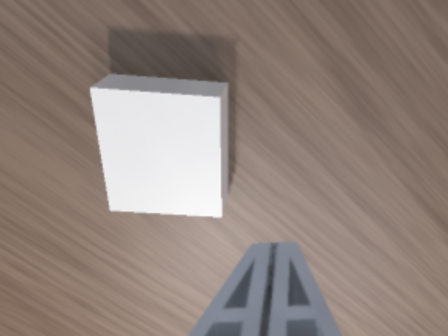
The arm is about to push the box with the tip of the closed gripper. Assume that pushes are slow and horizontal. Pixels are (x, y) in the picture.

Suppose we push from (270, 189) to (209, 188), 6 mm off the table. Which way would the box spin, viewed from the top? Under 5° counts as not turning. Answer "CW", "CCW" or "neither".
CW
